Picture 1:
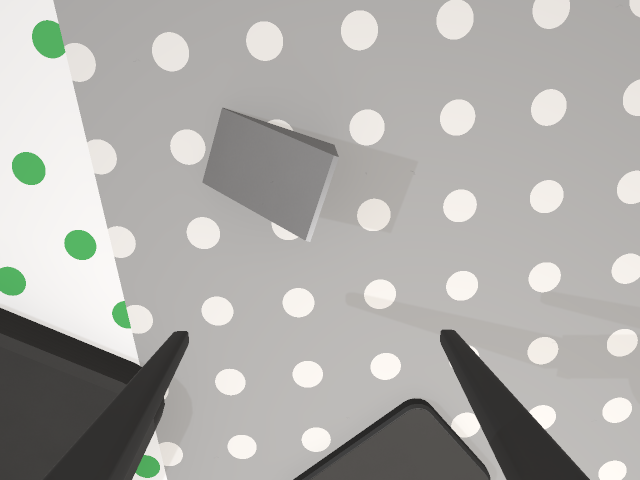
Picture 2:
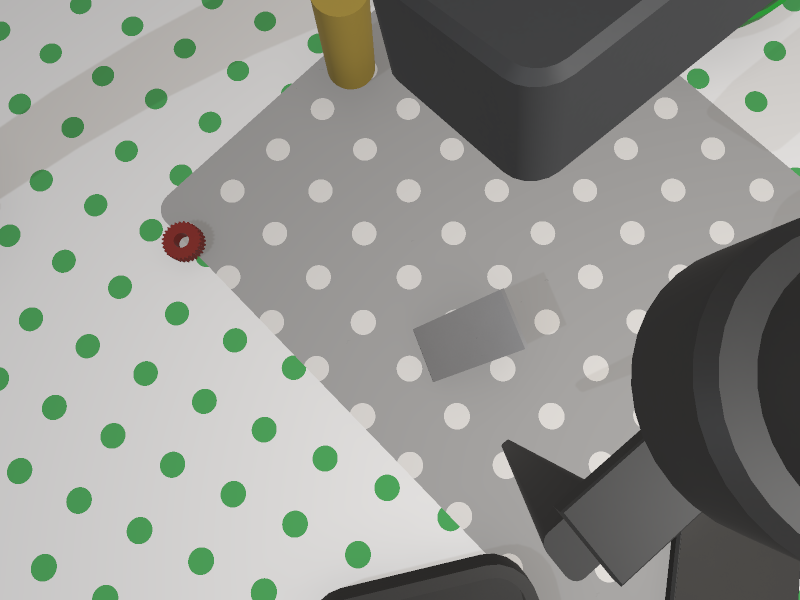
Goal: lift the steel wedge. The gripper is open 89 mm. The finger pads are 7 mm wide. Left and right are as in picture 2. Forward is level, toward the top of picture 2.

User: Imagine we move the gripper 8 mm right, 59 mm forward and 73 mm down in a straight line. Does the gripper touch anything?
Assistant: Yes
